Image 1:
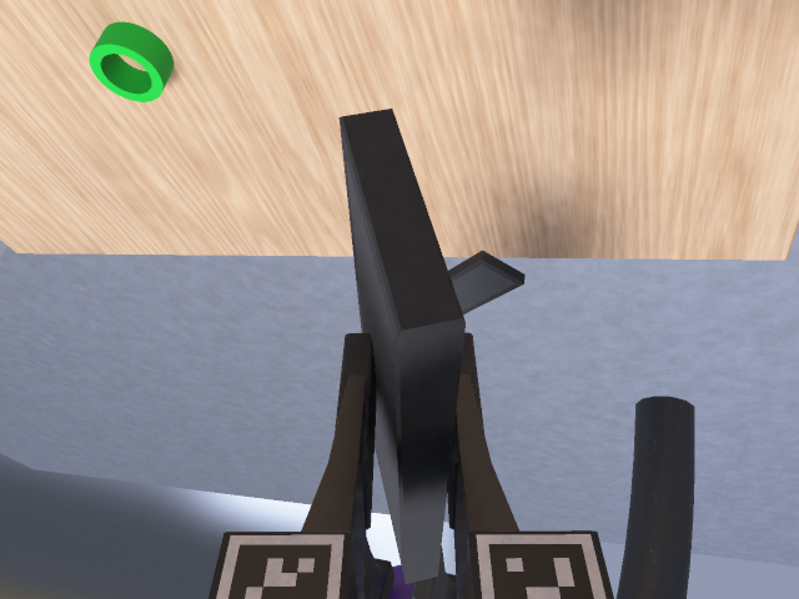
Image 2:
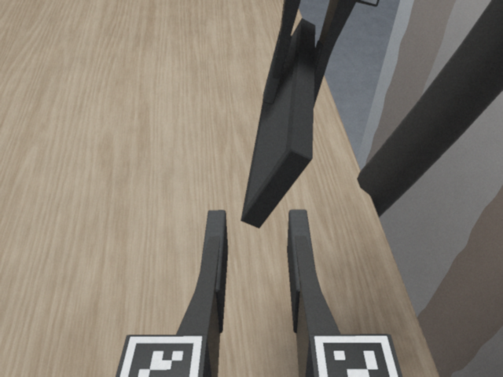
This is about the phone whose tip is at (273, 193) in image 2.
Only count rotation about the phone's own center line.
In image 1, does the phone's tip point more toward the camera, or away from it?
away

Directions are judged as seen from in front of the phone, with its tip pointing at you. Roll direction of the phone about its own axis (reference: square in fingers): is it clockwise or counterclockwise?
clockwise

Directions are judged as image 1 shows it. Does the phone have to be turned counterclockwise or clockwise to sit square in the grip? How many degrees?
13.1° clockwise

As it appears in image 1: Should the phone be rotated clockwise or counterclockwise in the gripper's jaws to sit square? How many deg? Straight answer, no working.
13.1° clockwise
